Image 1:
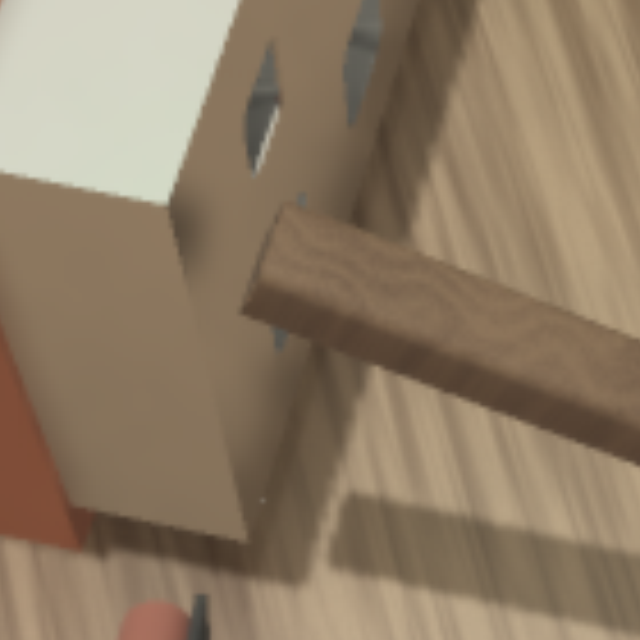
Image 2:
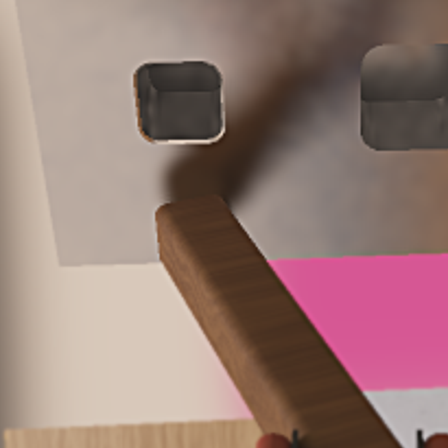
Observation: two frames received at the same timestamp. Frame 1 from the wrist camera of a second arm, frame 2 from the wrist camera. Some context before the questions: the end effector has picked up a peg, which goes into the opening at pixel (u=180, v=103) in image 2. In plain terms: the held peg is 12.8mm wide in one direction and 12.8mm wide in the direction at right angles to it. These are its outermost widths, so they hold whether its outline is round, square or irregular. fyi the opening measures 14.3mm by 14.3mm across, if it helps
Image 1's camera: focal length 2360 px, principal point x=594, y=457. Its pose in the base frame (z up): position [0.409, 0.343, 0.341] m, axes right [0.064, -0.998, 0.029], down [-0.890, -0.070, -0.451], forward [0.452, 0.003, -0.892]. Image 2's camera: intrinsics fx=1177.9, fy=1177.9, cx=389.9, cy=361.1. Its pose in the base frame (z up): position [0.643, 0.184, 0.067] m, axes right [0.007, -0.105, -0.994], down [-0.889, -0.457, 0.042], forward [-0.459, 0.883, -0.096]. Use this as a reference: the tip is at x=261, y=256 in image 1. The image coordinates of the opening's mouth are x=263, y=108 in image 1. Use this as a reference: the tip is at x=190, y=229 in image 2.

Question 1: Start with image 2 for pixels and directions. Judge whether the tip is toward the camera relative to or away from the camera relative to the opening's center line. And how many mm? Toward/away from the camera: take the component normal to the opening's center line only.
away, 21.6 mm
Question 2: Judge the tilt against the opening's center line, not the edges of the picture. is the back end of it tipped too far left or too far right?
right
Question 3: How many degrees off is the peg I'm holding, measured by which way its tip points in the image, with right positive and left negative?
-19°
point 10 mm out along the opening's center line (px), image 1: x=336, y=123
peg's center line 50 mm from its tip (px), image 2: x=291, y=382
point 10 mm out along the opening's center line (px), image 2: x=177, y=127
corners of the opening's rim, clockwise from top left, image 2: x=134, y=65, x=218, y=63, x=223, y=140, x=142, y=142
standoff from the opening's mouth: 5.9 mm
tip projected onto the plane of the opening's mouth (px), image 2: x=192, y=214
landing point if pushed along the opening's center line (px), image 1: x=217, y=247
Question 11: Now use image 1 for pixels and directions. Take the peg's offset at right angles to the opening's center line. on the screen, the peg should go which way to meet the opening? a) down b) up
b
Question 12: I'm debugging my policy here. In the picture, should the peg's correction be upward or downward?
Upward
